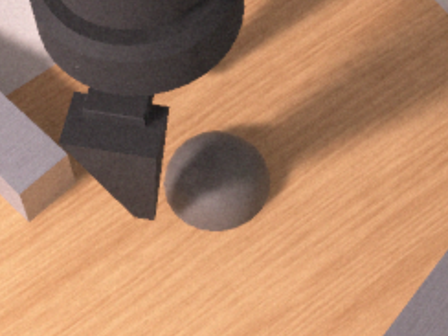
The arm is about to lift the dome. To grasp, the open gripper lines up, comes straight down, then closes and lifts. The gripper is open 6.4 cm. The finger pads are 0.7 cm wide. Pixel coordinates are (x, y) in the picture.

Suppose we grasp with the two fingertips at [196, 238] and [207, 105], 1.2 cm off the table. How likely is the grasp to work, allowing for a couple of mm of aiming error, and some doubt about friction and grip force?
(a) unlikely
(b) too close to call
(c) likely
b
